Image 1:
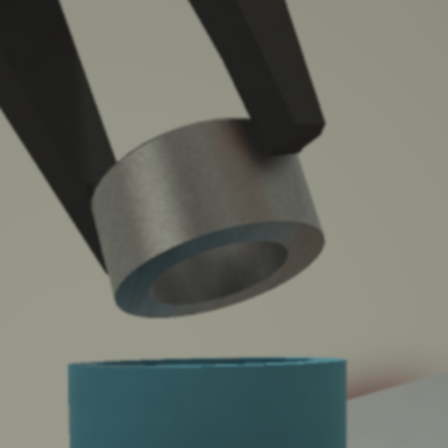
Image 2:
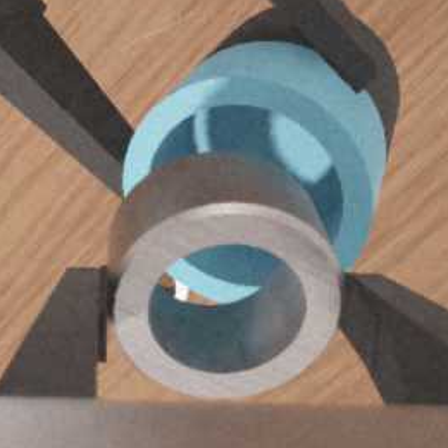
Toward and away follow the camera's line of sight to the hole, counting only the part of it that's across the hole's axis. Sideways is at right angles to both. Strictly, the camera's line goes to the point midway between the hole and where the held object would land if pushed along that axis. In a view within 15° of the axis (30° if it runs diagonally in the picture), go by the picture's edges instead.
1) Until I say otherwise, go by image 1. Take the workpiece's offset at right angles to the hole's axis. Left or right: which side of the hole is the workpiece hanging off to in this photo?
right
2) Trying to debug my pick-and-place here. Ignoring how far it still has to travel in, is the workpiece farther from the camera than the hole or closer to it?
Farther
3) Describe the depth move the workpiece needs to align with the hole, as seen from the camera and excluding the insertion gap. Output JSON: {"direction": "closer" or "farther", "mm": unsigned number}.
{"direction": "closer", "mm": 1.1}
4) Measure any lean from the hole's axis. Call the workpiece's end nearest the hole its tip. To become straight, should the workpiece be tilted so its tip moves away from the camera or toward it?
It should be tilted so its tip moves away from the camera.
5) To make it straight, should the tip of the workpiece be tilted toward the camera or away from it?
The tip should be tilted 16.5° away from the camera.
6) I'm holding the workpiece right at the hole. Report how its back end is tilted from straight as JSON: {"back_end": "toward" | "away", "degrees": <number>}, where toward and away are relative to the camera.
{"back_end": "away", "degrees": 16.5}
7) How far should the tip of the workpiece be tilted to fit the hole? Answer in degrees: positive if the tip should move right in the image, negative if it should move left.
-14.0°
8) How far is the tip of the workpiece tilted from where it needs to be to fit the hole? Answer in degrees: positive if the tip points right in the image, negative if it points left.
+14.0°
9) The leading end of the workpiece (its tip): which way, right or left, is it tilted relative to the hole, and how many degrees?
Right, 14.0°
